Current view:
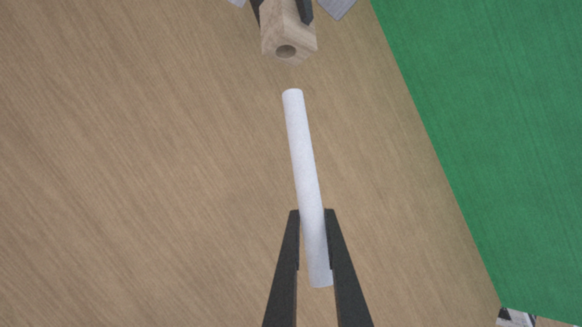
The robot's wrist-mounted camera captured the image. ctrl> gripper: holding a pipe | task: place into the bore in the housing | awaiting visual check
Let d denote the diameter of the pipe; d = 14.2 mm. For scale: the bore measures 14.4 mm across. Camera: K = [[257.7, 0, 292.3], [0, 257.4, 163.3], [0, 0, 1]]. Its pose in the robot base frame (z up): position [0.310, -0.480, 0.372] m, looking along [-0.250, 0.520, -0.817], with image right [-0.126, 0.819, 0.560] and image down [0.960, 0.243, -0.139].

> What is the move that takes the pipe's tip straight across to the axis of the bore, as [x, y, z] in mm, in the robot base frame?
[0.4, -3.5, 1.7]

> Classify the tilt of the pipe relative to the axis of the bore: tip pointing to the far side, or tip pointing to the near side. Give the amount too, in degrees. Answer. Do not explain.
Far side, 0.3°

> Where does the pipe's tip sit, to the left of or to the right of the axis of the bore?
Right

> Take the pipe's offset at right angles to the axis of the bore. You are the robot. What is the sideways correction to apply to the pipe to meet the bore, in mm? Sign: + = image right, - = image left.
-1.8 mm

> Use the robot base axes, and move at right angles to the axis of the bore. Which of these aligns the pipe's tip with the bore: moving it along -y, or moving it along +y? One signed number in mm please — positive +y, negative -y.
-3.5

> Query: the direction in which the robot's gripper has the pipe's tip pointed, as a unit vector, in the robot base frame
[-0.96, -0.22, -0.16]

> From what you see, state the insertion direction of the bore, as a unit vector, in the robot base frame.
[-0.98, -0.17, -0.12]

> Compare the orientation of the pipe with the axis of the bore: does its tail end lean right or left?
Right

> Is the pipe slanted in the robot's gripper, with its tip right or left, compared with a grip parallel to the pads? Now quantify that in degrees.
Left, 6.7°

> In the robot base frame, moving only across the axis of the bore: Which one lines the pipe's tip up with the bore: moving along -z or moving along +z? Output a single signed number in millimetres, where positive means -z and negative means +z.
-1.7

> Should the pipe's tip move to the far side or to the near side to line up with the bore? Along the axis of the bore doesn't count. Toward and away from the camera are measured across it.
Near side

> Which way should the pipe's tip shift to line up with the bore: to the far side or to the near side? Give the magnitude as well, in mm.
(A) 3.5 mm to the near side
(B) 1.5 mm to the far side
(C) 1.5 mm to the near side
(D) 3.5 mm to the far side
A

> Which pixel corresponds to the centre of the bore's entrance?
[285, 52]

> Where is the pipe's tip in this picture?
[292, 94]

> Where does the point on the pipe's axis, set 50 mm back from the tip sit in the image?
[303, 164]

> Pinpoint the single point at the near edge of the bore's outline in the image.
[285, 45]

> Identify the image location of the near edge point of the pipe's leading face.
[291, 88]

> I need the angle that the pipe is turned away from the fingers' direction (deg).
47.5°

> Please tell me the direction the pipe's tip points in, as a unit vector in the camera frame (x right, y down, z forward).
[-0.14, -0.96, 0.25]

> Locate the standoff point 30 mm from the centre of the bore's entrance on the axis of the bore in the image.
[289, 91]

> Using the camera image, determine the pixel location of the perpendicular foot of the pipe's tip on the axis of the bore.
[289, 91]

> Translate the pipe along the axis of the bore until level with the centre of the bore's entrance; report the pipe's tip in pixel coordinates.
[288, 55]

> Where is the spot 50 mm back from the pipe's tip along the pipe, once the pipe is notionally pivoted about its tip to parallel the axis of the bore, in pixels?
[298, 165]
